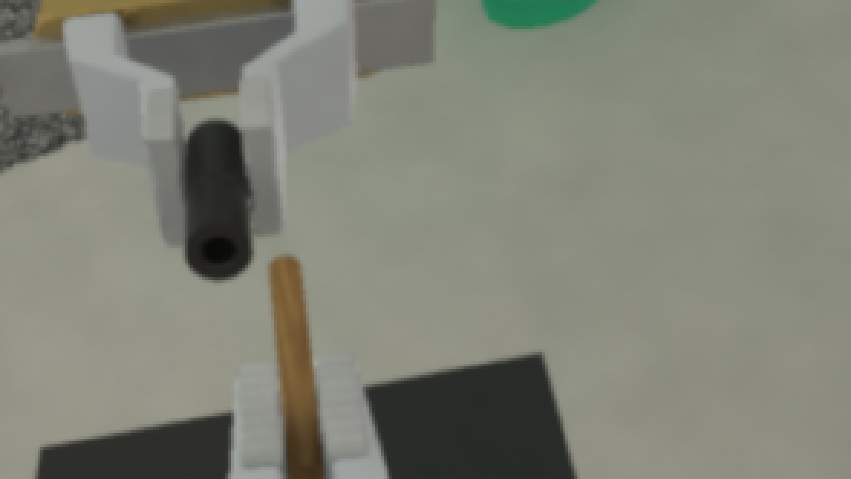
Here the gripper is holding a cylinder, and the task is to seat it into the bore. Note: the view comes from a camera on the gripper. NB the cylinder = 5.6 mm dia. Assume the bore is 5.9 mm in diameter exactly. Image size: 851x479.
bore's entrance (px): (218, 252)
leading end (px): (284, 267)
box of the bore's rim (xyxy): [202, 238, 235, 266]
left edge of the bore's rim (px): (202, 253)
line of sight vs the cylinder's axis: 42°
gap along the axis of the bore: 4.8 mm
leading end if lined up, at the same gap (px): (218, 268)
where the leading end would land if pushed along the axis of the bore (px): (283, 251)
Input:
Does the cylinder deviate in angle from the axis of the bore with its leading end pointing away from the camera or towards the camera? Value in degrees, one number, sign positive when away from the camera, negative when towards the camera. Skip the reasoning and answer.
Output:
-6
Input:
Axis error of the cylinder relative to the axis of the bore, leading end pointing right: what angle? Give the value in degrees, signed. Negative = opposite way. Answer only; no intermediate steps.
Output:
0
